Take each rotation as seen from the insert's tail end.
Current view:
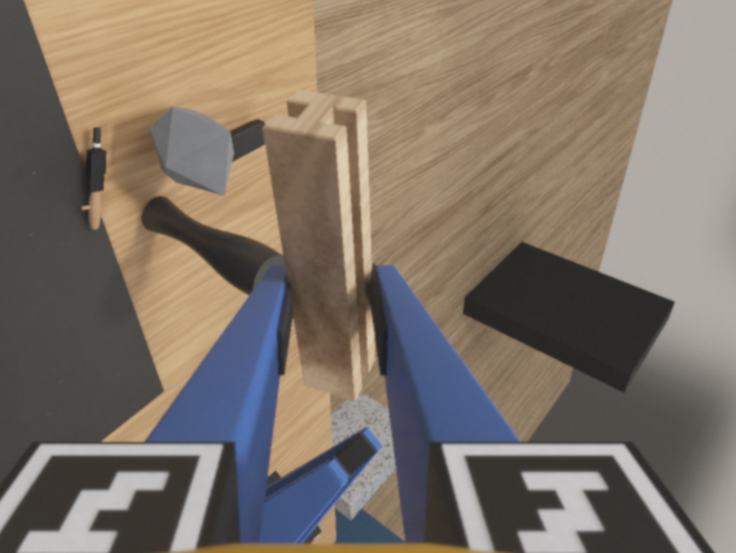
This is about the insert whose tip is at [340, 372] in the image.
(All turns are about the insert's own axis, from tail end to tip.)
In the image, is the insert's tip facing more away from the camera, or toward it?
Away
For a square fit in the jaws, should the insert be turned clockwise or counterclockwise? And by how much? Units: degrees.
Counterclockwise, 23.3 degrees
